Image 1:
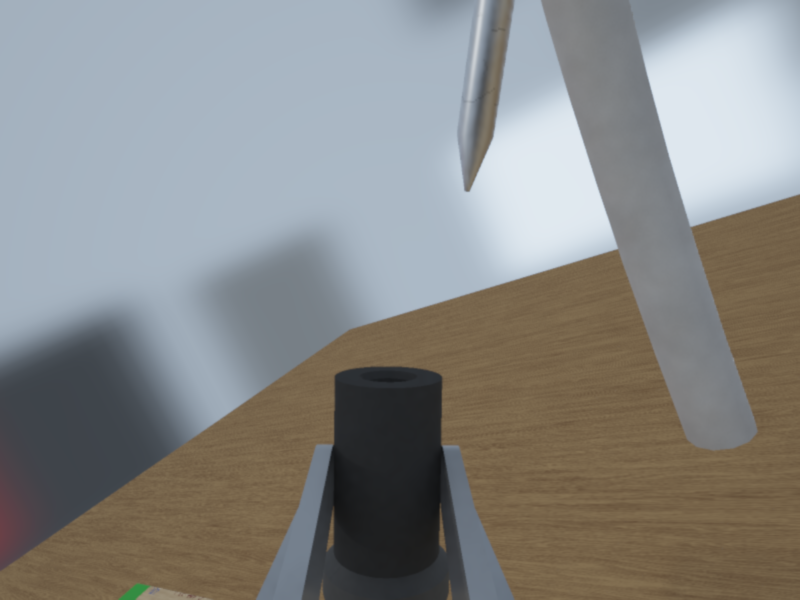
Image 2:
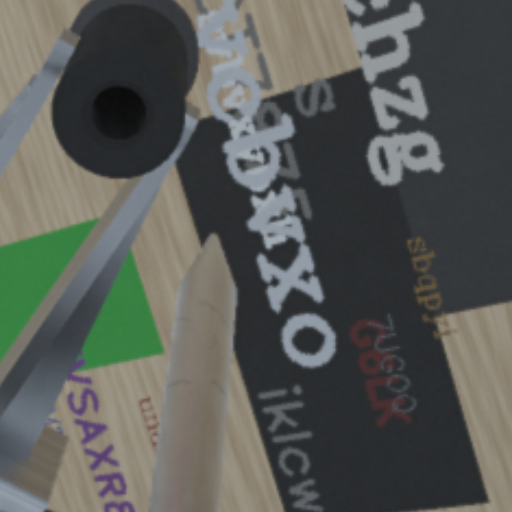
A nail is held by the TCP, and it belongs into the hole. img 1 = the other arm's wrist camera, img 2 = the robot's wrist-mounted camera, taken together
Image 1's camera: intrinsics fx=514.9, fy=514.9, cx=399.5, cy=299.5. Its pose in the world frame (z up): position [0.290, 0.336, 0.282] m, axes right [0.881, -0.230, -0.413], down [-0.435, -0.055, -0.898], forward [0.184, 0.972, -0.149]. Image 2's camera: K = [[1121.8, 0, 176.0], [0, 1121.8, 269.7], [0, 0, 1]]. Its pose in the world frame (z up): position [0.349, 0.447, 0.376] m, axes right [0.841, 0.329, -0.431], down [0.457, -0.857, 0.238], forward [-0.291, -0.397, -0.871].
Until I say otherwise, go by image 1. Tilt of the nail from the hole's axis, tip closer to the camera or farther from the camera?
Farther
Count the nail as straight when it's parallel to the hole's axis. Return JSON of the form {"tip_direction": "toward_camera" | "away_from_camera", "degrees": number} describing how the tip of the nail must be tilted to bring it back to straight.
{"tip_direction": "toward_camera", "degrees": 16}
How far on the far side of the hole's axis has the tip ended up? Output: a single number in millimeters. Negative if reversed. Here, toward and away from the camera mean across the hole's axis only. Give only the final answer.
3.2
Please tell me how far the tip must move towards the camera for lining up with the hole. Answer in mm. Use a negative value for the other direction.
3.2
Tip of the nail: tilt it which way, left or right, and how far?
6° to the right
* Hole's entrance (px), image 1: [388, 376]
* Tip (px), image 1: [467, 191]
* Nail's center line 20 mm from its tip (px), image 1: [488, 41]
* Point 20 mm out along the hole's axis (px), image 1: [390, 237]
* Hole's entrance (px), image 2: [118, 115]
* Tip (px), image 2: [213, 236]
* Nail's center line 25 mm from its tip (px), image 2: [191, 438]
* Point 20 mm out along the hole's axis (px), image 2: [104, 173]
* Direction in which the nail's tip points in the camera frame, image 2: [0.09, -0.65, 0.75]
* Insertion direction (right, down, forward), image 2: [0.02, -0.41, 0.91]
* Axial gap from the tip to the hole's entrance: 27.0 mm
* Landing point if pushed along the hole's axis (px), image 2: [211, 147]
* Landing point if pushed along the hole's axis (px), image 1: [463, 373]
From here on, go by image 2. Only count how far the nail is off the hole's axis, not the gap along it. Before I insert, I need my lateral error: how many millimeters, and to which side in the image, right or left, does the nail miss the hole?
11.1 mm, right
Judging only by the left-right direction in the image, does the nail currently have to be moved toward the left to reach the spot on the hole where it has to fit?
Yes
